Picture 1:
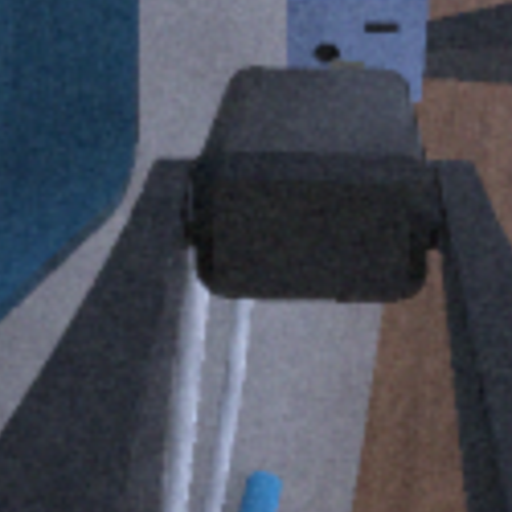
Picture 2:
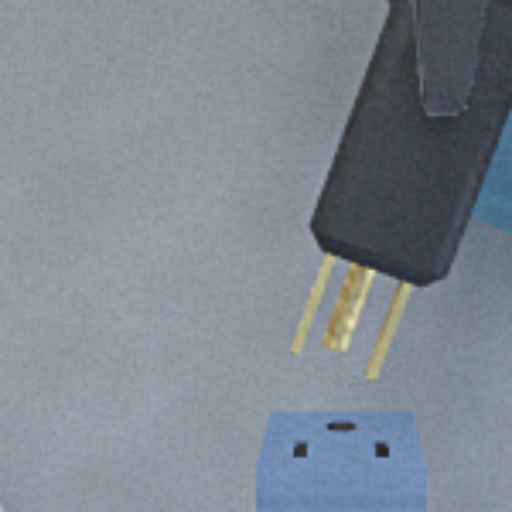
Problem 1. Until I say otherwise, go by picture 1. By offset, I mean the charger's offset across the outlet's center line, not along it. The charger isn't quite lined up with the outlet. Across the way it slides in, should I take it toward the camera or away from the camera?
toward
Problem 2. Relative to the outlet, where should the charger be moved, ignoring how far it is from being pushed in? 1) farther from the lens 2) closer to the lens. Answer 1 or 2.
2
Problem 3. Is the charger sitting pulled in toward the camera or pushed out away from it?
Pushed out away from the camera, 1.1 mm.
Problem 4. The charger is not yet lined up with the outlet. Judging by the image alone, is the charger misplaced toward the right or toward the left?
Toward the left
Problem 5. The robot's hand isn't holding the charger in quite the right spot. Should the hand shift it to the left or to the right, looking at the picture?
It should shift it to the right.
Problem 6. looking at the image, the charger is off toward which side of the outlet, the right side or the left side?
the left side
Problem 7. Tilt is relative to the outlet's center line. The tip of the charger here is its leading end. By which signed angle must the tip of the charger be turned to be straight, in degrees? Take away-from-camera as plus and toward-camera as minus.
-20°
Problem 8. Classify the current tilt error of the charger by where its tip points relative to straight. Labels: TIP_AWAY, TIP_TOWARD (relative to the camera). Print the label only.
TIP_AWAY
